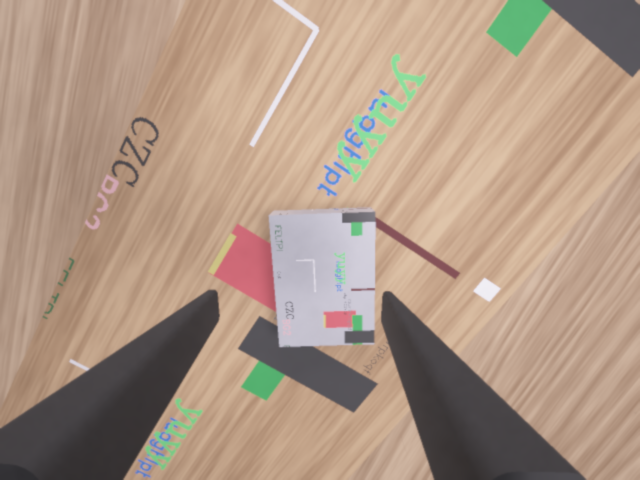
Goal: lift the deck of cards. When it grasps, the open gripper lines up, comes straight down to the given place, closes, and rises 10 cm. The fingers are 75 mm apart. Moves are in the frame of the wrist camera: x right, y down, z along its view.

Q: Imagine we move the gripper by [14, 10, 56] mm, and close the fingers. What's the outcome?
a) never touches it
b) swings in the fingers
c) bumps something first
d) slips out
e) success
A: a

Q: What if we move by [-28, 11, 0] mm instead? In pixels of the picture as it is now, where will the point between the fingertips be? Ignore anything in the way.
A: [238, 328]

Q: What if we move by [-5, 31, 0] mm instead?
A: [290, 372]

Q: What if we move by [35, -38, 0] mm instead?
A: [376, 223]

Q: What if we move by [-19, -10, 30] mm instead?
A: [269, 276]

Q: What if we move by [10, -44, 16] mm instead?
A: [322, 213]

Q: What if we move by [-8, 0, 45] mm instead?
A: [291, 289]

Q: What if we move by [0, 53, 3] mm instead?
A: [300, 416]

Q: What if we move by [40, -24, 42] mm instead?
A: [370, 249]
